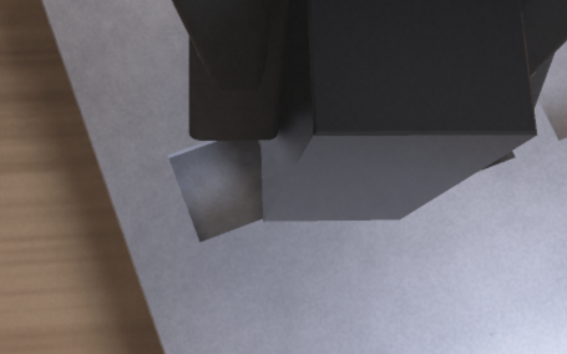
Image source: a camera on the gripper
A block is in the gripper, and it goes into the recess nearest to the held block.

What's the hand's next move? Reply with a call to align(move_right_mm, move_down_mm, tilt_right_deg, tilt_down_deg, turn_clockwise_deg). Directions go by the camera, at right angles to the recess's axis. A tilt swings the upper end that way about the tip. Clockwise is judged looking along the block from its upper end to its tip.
align(-11.2, -8.9, 0, -1, -20)
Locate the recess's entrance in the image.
(227,182)
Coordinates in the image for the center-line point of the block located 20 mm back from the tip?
(356,113)
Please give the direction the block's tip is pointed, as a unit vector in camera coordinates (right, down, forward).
[-0.08, 0.27, 0.96]
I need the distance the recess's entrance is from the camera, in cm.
17.2 cm
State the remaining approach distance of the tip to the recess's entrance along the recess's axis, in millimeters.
Can't tell exactly when looking along the axis: about 57 to 75 mm. A side view would settle it.
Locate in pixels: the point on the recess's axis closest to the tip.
(249,92)
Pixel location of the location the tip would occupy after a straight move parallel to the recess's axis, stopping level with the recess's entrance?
(279,223)
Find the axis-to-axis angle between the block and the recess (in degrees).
1
